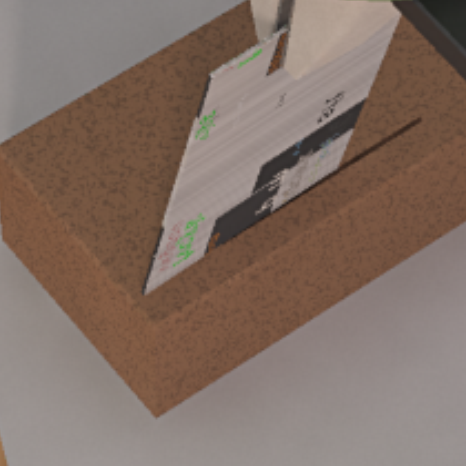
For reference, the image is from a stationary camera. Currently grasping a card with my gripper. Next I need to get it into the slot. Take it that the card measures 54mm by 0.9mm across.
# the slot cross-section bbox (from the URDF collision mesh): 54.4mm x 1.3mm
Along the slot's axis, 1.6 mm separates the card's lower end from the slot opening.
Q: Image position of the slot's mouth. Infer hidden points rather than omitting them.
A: (323, 179)

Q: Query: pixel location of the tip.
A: (240, 229)

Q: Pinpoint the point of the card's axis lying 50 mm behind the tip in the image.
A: (285, 106)

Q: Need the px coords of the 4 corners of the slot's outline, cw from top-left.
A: (224, 237), (416, 118), (420, 122), (227, 241)

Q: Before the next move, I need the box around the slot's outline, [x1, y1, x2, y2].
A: [224, 118, 420, 241]

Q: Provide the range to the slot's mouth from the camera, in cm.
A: 58.1 cm

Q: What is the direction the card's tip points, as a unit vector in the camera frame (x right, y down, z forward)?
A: [-0.14, 0.46, 0.88]

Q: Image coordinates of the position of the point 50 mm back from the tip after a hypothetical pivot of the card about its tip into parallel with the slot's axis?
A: (245, 83)

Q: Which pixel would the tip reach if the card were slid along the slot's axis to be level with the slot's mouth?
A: (240, 233)

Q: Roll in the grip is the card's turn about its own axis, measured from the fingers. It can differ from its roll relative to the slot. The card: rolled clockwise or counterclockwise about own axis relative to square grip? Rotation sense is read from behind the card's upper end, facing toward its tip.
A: counterclockwise

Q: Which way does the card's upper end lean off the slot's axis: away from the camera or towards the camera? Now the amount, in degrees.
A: towards, 5°

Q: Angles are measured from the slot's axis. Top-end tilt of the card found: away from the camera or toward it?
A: The top end is tilted 5° toward the camera.

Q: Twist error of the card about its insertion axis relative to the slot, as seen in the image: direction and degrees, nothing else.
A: counterclockwise 3°

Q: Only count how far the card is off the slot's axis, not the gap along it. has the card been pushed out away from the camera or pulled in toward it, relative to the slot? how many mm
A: pulled in toward the camera, 15.4 mm

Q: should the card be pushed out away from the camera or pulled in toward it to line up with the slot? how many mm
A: pushed out away from the camera, 15.4 mm
